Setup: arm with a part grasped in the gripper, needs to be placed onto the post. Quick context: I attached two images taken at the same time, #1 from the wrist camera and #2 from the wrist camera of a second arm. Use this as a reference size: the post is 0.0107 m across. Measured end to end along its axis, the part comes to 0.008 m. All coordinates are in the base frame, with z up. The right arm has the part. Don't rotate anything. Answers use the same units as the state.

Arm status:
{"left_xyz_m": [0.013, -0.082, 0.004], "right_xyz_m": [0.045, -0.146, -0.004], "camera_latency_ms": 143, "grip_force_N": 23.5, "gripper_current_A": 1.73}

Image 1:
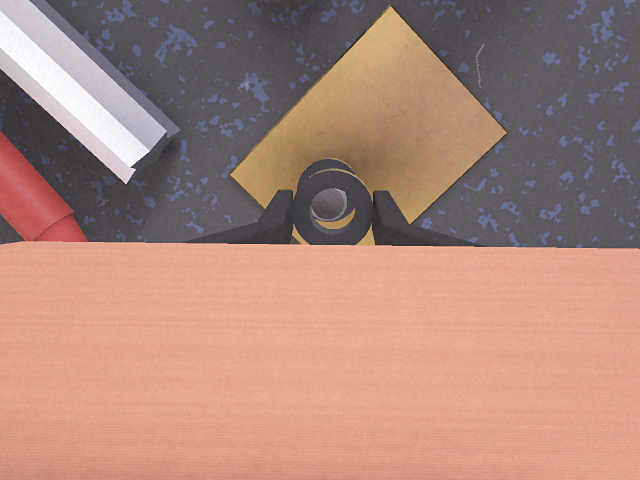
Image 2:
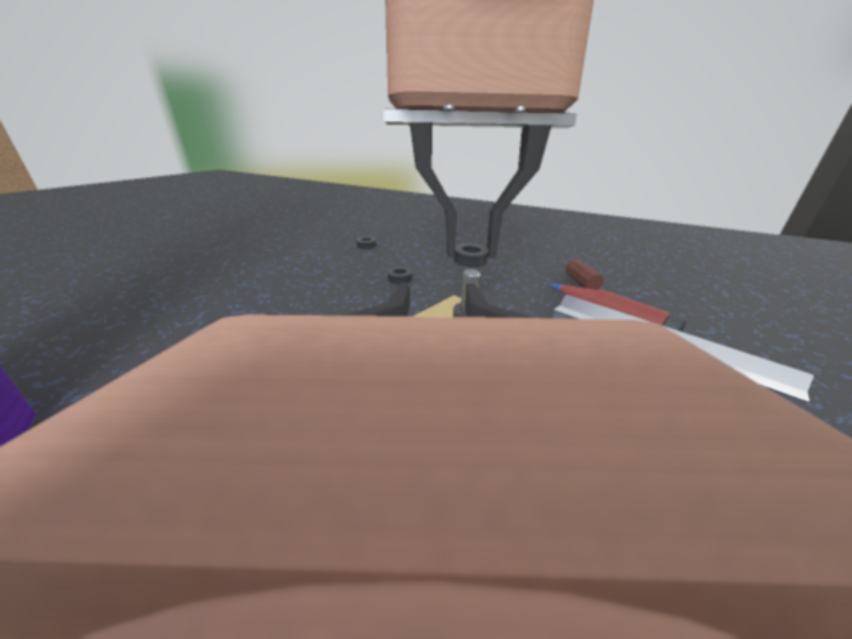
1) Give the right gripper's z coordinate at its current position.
-0.004 m
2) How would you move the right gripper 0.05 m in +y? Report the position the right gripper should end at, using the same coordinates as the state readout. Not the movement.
[0.045, -0.096, -0.004]
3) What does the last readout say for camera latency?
143 ms
